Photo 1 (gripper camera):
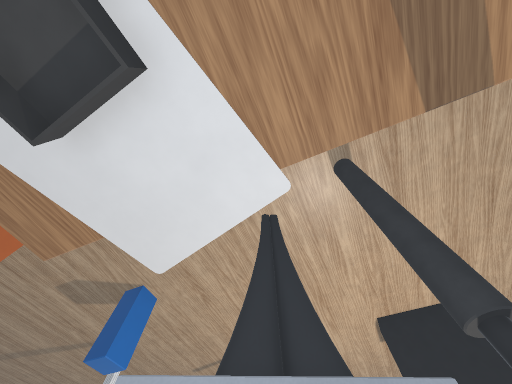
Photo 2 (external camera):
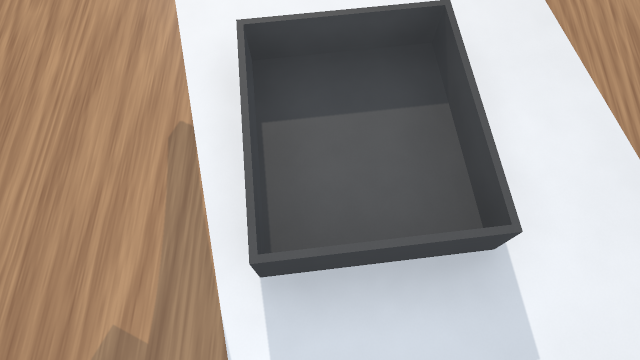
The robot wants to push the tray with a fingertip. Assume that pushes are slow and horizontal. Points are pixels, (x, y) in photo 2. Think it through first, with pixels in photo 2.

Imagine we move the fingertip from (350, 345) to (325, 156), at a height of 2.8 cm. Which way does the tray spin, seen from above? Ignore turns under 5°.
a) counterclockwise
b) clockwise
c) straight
Center of mass: (359, 135)
Looking along the push, its line passes 2.3 cm left of the center of mass.
Pushing on the left turns it clockwise.
Answer: b
